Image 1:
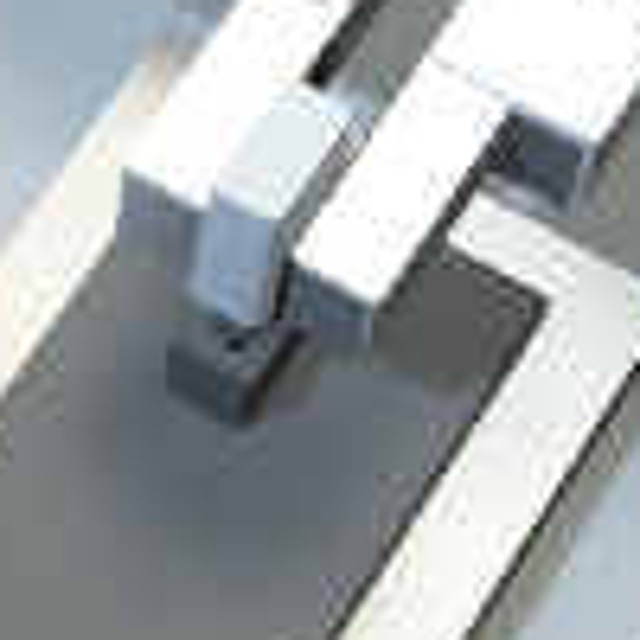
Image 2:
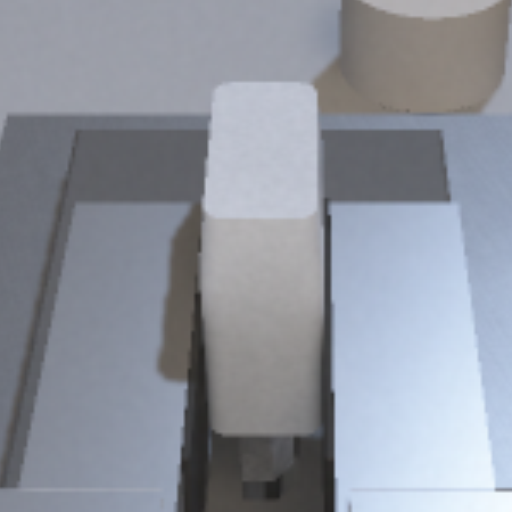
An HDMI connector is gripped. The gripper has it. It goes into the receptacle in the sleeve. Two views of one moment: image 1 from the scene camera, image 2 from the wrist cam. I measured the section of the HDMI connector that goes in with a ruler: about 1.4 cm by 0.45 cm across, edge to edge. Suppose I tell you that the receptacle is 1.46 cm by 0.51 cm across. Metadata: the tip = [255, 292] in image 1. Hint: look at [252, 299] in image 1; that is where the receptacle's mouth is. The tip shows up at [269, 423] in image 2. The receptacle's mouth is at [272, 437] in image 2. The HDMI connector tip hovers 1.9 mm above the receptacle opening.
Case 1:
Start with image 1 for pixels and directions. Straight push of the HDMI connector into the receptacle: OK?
Yes. It's lined up and straight, so slide it straight in.
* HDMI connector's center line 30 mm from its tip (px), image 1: [280, 158]
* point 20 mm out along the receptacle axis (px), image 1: [268, 212]
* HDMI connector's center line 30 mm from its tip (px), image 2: [263, 167]
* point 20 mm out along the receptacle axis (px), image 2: [268, 277]
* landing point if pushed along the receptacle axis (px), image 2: [269, 437]
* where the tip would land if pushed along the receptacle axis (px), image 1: [254, 300]
